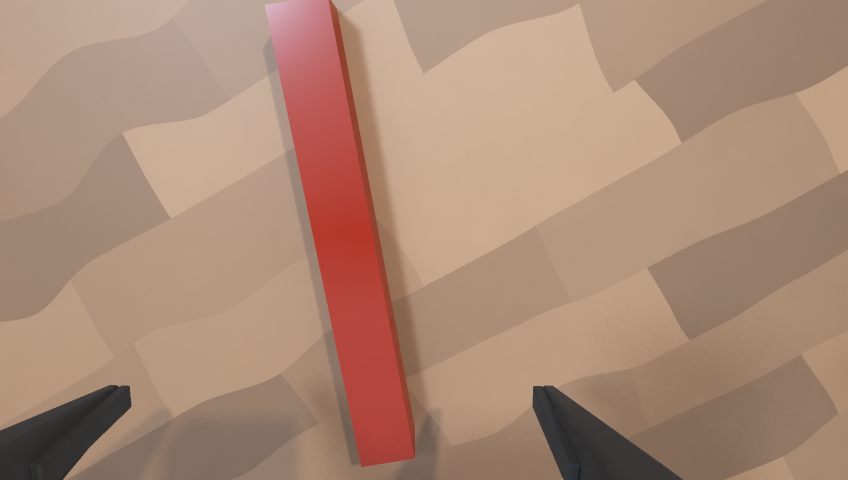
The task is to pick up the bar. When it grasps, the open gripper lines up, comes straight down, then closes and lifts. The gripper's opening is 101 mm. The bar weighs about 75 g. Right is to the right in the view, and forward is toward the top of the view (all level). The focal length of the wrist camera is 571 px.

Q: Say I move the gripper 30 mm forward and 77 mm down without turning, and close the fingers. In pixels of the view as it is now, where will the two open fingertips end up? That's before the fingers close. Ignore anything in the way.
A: [225, 227] and [494, 228]

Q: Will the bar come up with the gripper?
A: Yes
